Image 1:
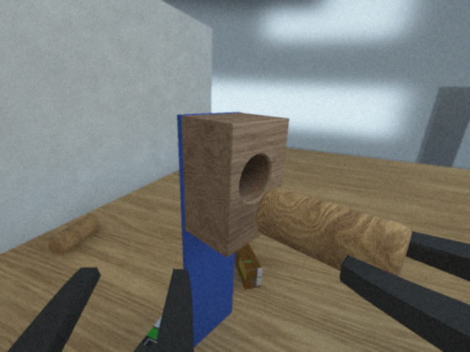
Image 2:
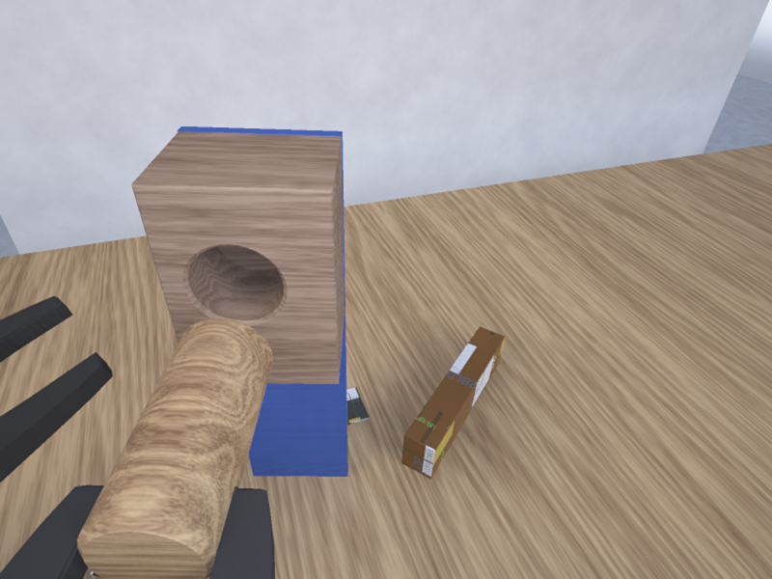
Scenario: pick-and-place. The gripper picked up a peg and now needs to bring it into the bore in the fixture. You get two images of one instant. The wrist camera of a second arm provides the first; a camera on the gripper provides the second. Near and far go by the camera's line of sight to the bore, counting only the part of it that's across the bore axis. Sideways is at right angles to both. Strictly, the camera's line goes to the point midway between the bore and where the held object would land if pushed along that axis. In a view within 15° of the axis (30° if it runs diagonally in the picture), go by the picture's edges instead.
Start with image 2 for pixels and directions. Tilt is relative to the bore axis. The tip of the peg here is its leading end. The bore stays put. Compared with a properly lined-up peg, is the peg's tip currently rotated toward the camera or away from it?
The tip is rotated 1.9° away from the camera.
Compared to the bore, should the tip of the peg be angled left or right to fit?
Left.
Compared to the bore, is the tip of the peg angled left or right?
Right.
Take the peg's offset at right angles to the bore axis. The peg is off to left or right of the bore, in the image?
Right
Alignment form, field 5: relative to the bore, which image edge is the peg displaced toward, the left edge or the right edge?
Right edge
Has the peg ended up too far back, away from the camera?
Yes
